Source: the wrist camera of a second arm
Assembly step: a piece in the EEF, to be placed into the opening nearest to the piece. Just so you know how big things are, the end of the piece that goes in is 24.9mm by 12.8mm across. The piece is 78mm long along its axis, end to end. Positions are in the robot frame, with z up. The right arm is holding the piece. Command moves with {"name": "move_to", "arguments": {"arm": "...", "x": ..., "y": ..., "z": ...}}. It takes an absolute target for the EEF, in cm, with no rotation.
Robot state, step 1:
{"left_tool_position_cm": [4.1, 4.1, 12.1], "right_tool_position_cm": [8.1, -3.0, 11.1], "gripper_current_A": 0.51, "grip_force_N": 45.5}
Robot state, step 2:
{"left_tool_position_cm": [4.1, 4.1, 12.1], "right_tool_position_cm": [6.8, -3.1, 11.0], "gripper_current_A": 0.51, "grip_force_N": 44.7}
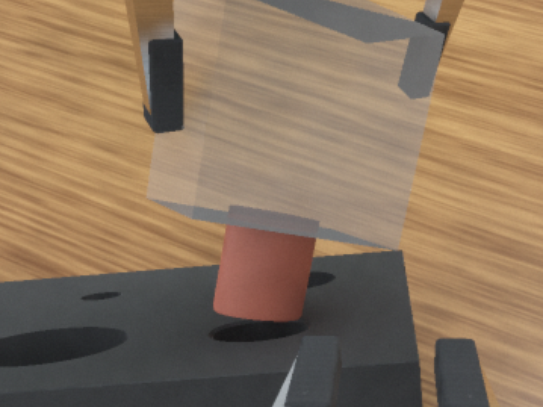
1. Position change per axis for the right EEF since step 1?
[-1.3, -0.1, -0.1]
